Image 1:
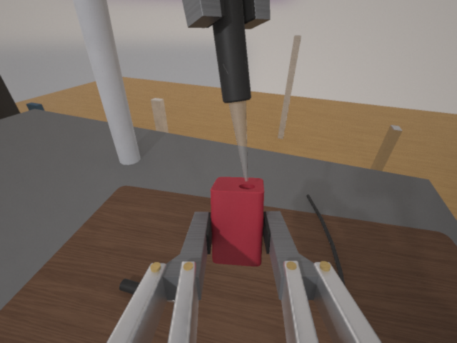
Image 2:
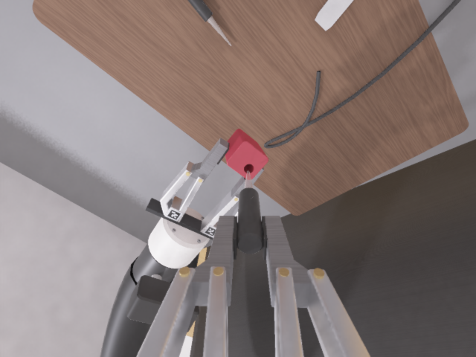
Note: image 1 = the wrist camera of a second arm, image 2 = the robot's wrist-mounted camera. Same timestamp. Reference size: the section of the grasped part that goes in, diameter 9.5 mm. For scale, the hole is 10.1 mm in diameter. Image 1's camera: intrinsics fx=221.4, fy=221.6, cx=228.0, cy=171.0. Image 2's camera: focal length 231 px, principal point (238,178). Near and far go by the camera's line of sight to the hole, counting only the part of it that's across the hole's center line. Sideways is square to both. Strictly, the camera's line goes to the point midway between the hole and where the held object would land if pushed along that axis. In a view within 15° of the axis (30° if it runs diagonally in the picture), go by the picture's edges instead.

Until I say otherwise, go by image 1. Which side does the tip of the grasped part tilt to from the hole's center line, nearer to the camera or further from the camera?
further
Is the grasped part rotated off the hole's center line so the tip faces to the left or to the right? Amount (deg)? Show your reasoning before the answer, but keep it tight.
Tip at (246,180)
50 mm back along its center line: (236,94)
If it were straight, that would be at (248,93)
The difference has a component of 11.4 px to the left
At about 1.85 px/mm, that's 11.4 / 1.85 = 6.2 mm
Its tail end leans asin(6.2 / 50) = 7° that way, so its tip points to the right
So: right, 7 deg
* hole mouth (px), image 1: (246,186)
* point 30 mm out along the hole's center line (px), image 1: (247,137)
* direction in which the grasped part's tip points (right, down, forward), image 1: [0.13, 0.93, 0.34]
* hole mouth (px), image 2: (248,168)
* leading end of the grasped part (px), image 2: (248,171)
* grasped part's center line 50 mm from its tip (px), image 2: (248,198)
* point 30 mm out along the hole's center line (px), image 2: (254,182)
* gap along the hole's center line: 4.3 mm
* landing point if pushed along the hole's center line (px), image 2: (247,169)
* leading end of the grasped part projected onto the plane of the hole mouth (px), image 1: (246,187)
